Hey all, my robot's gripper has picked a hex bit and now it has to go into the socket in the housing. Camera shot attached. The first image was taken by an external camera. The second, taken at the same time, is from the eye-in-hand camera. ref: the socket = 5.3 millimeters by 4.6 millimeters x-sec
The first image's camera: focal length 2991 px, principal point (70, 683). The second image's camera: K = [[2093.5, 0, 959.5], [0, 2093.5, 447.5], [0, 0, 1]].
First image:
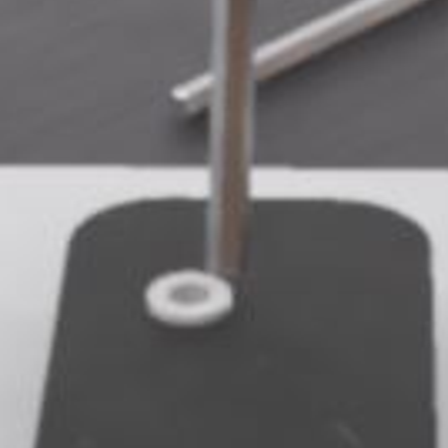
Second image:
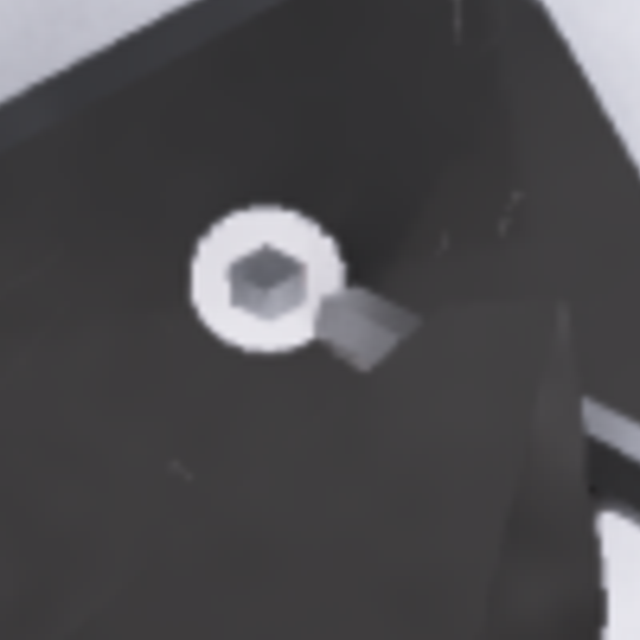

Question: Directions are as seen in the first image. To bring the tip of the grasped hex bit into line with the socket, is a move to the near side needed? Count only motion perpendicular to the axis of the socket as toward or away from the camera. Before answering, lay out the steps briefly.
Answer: The first image: leading end at (226, 270), socket at (189, 294)
The second image: leading end at (344, 319), socket at (268, 283)
Let g be the gap along the axis, d the offset away from the first image's camera, and s the offset to the right in the first image
s ≈ 4.0 mm
In the first image it looks 2.4 mm out along the axis: 0.86 g + 0.51 d = 2.4
In the second image it looks 4.2 mm across the axis (right is positive): 0.87 d + 0.49 s = 4.2
Solving: g = 1.3 mm, d = 2.6 mm
Final answer: Yes
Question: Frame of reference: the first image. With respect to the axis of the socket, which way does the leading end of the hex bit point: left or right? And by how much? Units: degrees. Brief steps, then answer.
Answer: Leading end at (226, 270)
20 mm back along its center line: (233, 82)
If it were straight, that would be at (226, 102)
The difference has a component of 7.0 px right
At about 9.58 px/mm, that's 7.0 / 9.58 = 0.7 mm
Its rear end leans asin(0.7 / 20) = 2° that way, so its leading end points left
Final answer: Left, 2 degrees
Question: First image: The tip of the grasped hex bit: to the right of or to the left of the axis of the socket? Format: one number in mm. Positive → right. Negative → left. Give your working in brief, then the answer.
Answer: Leading end at (226, 270), socket at (189, 294)
Gap along the axis ≈ 1.3 mm
Pushed straight in, it lands at (226, 281)
Its miss has a component of 37.3 px right
Scale that way ≈ 9.3 px/mm
Offset = 37.3 / 9.3 = 4.0 mm
Final answer: +4.0
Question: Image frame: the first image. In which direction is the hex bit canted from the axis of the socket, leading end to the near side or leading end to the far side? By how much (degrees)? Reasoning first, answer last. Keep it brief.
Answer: If it were straight, the hex bit would be seen about 60° from end-on
It's seen about 80° from end-on
Its rear end leans 80 - 60 = 20° to the far side, so its leading end points to the near side
Final answer: Near side, 20 degrees
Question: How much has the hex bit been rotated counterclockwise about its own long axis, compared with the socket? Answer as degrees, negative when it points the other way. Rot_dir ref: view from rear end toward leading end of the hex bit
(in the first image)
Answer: -22
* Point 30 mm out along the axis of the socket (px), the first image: (187, 36)
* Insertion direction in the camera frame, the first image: [0.03, 0.79, 0.62]
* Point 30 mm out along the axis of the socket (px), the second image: (293, 508)
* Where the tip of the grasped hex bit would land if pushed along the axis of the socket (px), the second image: (342, 311)
